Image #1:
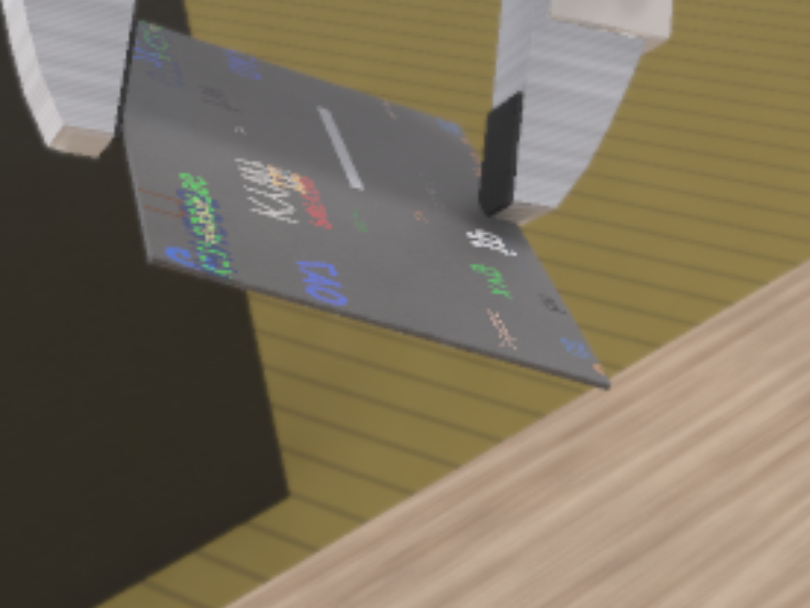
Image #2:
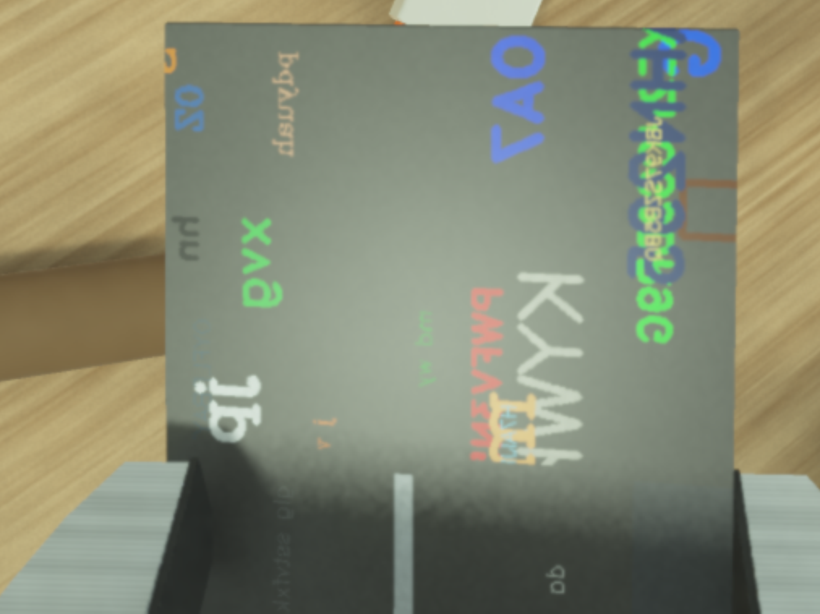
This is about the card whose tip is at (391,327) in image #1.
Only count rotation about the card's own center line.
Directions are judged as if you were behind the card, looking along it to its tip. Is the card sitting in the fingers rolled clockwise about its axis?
No
